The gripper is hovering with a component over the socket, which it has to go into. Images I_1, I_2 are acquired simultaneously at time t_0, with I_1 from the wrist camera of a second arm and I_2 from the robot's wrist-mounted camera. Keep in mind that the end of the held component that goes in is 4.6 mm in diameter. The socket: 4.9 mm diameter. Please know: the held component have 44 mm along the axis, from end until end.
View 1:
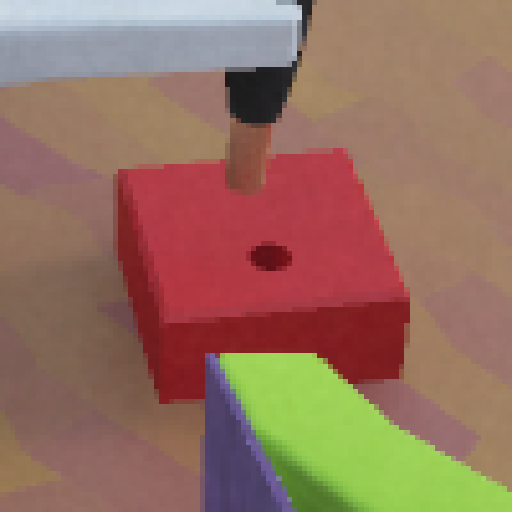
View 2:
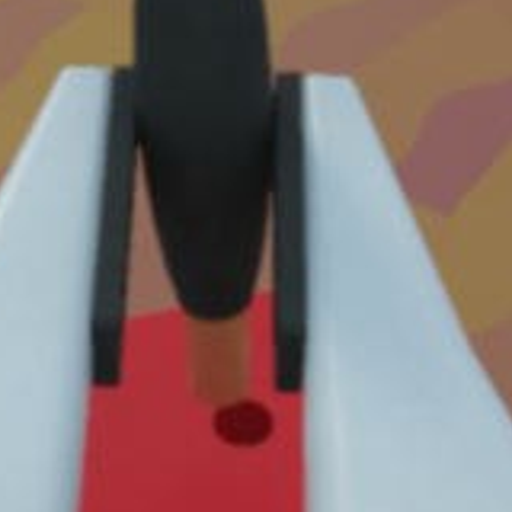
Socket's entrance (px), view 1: (270, 257)
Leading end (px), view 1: (244, 183)
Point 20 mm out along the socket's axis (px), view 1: (279, 107)
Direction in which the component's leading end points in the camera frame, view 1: [-0.08, 0.85, 0.53]
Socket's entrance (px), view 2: (243, 422)
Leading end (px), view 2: (220, 385)
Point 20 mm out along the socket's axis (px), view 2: (254, 243)
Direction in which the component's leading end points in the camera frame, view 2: [0.04, 0.81, 0.58]
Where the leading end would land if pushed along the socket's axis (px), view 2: (217, 456)
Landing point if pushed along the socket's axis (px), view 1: (240, 243)

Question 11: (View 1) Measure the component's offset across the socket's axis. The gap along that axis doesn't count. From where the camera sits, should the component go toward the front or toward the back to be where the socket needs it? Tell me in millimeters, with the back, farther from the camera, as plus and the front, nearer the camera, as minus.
-2 mm

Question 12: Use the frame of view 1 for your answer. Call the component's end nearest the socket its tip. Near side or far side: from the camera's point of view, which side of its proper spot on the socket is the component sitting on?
Far side

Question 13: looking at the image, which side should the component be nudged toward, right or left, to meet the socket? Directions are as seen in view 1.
right

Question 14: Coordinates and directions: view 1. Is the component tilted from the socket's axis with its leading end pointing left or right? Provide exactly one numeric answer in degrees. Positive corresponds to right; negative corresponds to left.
-4.3

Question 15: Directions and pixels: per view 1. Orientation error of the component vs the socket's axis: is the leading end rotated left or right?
Left

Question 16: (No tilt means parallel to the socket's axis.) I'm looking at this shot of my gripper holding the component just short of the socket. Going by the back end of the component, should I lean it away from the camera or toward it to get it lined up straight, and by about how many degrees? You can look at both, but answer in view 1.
Toward the camera, 4.0°

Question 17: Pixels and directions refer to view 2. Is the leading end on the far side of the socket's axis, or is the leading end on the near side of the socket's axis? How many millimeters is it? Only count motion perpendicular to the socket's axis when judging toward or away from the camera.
Near side, 4 mm

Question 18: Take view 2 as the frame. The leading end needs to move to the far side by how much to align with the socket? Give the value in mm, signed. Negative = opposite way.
+4
